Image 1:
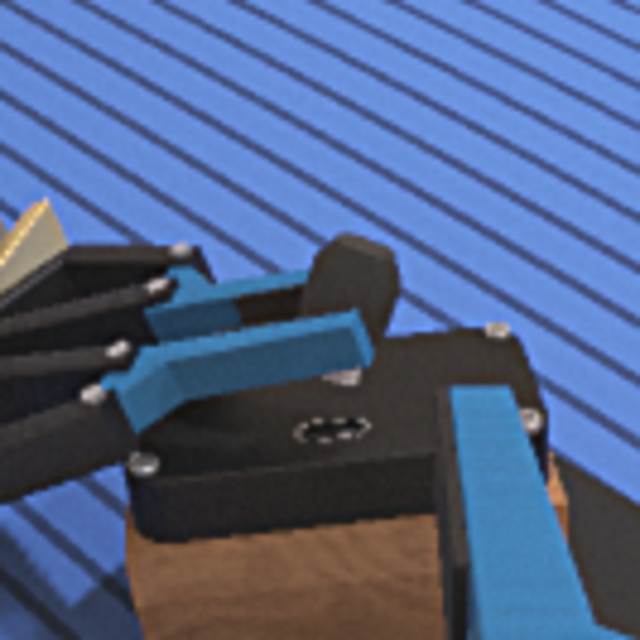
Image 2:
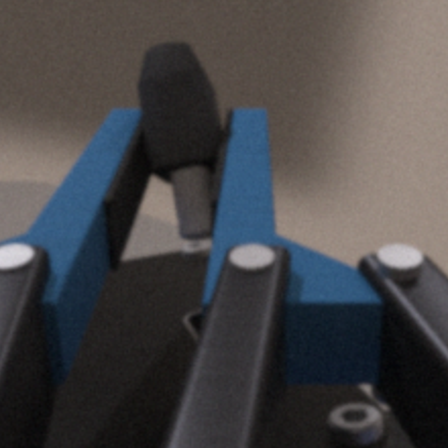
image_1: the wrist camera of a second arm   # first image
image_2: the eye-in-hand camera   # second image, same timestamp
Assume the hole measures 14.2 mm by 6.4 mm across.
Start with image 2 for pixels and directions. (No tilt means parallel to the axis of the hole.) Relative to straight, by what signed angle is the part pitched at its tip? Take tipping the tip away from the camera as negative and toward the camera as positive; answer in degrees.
+20°

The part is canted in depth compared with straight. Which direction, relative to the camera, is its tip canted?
Toward the camera

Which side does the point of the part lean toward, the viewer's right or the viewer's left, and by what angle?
The viewer's right, 4°
